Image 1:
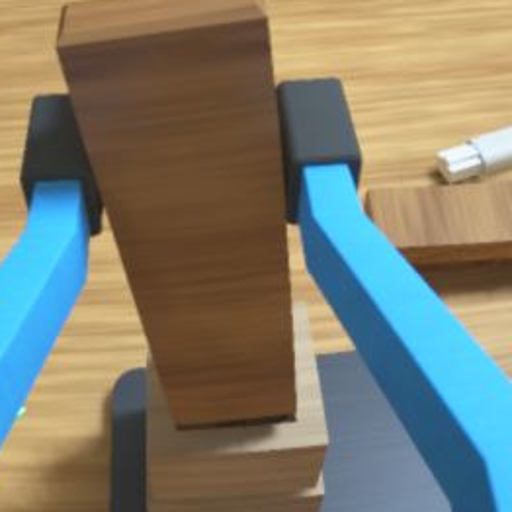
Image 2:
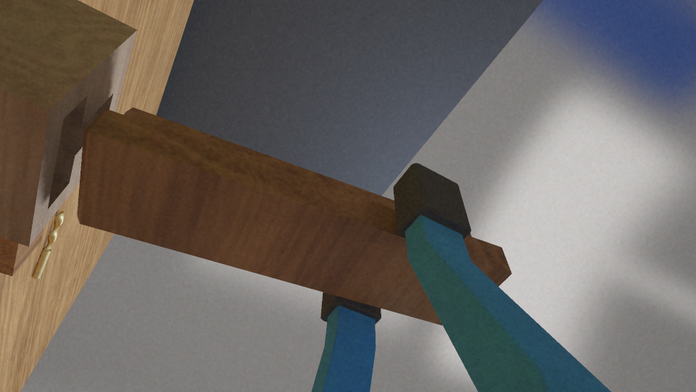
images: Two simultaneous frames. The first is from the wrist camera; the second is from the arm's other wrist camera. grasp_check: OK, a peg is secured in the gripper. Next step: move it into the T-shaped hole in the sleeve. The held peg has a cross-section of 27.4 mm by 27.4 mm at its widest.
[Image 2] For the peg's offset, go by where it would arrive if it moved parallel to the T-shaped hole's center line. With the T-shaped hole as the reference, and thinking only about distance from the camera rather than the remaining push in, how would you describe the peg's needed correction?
Further from the camera
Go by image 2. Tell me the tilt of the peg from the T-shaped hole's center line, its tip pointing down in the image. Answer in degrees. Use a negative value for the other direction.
5
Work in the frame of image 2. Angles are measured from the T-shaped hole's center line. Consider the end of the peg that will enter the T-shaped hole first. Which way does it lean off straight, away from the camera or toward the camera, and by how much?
Away from the camera, 3°
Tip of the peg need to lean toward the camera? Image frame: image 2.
Yes
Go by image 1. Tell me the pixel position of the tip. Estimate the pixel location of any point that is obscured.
[232, 371]
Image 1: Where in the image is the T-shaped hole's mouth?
[232, 376]
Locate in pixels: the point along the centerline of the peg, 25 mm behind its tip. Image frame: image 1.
[222, 312]
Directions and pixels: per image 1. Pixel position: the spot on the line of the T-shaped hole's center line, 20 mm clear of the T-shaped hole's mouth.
[233, 331]
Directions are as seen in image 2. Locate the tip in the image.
[104, 146]
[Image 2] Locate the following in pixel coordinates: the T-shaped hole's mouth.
[85, 133]
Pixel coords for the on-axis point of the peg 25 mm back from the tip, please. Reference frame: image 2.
[207, 179]
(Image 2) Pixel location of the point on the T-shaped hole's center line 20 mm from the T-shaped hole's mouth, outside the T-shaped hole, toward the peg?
[167, 167]
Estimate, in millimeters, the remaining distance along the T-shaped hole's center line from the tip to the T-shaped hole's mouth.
5 mm
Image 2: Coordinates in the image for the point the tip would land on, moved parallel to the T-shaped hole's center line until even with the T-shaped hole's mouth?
[82, 137]
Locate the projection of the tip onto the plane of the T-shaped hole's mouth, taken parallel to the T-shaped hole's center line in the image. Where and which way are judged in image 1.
[232, 381]
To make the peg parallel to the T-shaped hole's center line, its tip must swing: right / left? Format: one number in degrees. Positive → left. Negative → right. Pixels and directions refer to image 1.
6
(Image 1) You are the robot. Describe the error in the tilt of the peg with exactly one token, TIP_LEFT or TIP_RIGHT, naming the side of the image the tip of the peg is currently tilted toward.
TIP_RIGHT
